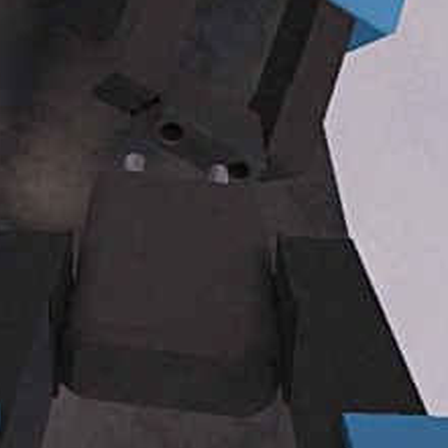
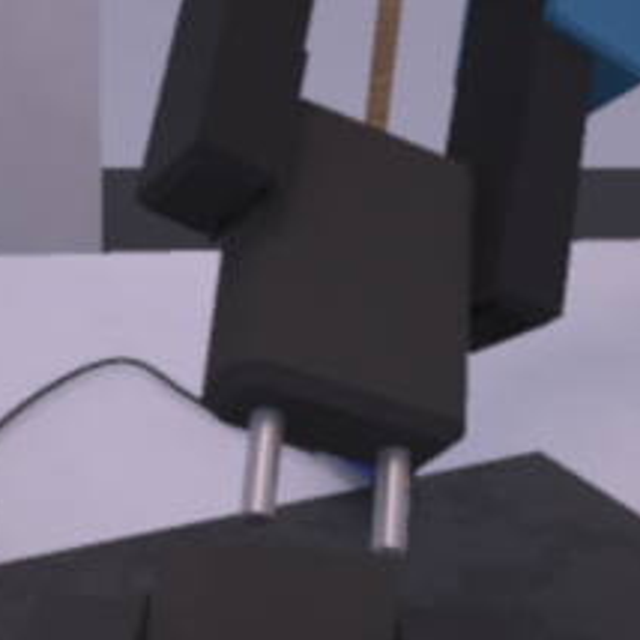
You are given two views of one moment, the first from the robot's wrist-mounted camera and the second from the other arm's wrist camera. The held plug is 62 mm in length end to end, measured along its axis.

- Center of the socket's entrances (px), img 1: x=205, y=153
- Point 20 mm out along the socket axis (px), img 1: x=207, y=206
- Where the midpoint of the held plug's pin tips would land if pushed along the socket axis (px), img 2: x=321, y=577
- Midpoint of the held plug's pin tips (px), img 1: x=176, y=166
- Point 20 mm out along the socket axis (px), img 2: x=288, y=422

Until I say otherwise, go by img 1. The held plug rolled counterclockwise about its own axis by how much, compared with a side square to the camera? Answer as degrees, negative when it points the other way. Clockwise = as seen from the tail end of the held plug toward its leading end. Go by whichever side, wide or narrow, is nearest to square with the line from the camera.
-7
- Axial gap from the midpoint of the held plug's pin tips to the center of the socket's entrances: 5.2 mm
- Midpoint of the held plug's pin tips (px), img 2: x=323, y=539
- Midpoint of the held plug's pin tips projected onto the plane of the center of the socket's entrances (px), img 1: x=176, y=153

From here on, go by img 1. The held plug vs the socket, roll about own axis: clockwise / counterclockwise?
Counterclockwise
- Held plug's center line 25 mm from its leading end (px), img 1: x=174, y=233
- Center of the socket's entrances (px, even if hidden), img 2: x=277, y=563

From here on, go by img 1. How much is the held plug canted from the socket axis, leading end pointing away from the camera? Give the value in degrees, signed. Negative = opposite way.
3

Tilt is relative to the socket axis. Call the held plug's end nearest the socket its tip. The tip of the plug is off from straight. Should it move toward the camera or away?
toward
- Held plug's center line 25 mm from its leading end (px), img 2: x=338, y=370

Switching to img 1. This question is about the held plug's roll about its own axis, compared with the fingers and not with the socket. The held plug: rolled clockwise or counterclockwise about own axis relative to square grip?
Clockwise
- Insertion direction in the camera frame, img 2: [-0.07, 0.90, -0.42]

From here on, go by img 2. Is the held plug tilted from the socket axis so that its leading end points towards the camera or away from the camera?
Away

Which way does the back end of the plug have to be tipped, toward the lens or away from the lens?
Away from the lens

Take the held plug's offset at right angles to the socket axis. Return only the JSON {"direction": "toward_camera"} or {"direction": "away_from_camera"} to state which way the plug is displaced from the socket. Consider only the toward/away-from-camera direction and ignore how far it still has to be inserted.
{"direction": "away_from_camera"}

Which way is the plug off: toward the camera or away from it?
Away from the camera, 3.7 mm.
